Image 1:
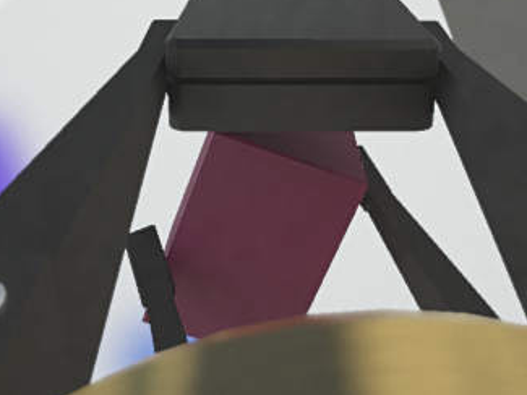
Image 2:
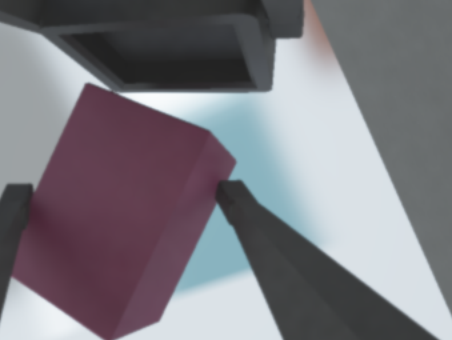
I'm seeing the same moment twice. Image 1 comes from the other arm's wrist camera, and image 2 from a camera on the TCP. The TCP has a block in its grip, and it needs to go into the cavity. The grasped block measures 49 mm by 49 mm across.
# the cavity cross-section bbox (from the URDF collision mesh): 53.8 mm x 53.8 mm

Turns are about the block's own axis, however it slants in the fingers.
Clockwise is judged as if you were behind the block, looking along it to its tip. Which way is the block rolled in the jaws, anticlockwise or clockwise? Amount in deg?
anticlockwise, 29 deg
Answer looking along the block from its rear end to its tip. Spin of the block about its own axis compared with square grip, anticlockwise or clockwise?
anticlockwise
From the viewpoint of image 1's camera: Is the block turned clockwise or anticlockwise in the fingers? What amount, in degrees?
clockwise, 29 deg
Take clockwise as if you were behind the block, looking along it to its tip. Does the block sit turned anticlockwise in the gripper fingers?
yes
